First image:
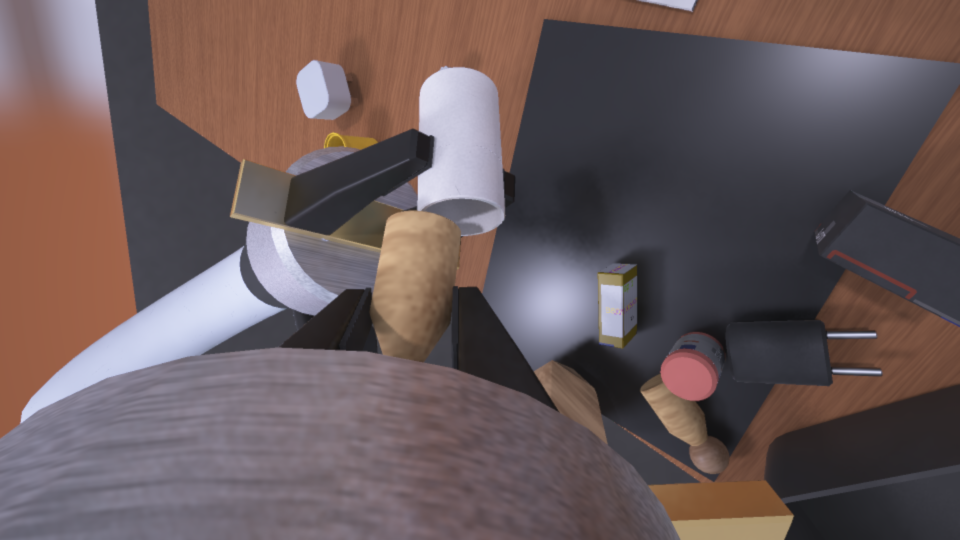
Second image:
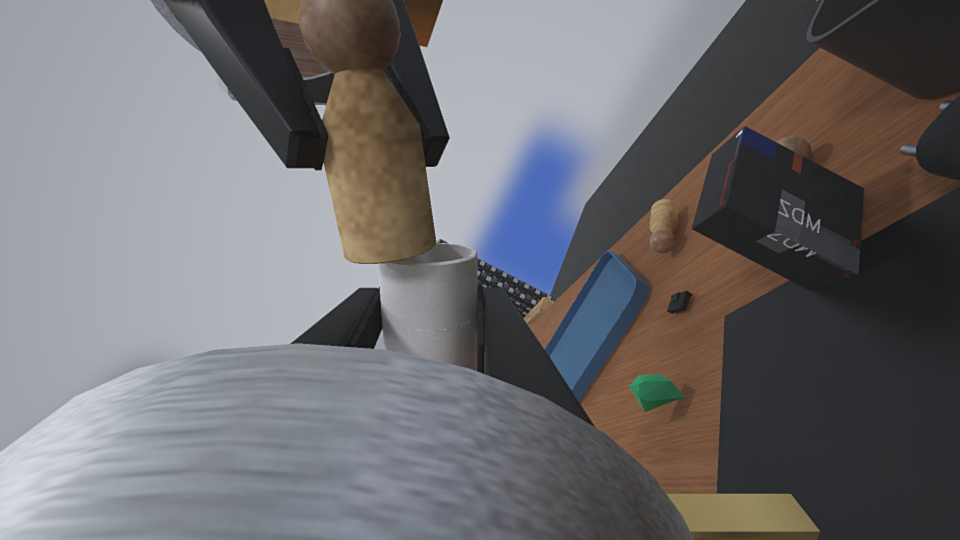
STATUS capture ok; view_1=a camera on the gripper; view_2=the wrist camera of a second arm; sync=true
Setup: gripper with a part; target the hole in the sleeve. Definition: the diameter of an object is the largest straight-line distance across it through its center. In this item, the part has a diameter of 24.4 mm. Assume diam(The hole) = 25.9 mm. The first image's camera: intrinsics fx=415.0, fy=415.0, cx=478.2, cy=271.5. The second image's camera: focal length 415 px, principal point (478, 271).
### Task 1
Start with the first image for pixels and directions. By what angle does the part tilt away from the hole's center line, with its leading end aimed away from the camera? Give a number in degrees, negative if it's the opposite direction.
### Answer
0.3
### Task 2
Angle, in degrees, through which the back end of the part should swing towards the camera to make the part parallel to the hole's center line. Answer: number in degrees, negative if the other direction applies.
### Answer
-0.3
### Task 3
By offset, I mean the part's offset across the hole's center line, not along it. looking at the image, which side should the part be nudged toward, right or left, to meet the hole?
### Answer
right
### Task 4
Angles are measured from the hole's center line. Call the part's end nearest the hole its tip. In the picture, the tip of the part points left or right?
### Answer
right
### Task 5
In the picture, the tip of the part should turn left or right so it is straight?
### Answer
left
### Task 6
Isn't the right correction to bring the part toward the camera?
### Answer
Yes
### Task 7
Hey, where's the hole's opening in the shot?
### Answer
(461, 218)
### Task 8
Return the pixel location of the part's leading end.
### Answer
(424, 228)
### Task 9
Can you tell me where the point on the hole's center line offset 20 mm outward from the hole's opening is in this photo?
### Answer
(462, 276)
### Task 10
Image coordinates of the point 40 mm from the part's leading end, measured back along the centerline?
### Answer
(405, 350)
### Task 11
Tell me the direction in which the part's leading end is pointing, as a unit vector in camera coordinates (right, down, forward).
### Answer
[0.09, -0.93, 0.34]
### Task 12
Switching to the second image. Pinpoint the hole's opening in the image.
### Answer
(428, 252)
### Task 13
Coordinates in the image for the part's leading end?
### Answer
(391, 250)
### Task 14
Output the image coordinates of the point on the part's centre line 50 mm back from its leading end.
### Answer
(353, 40)
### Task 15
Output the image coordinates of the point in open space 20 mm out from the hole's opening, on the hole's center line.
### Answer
(425, 181)
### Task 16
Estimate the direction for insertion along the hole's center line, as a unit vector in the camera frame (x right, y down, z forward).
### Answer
[0.00, 0.97, 0.26]
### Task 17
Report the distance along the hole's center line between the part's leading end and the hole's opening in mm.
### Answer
2.5 mm
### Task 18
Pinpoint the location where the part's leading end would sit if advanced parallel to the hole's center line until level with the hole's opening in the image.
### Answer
(392, 259)
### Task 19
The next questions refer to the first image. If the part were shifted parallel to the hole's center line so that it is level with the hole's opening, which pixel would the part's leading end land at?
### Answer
(424, 221)
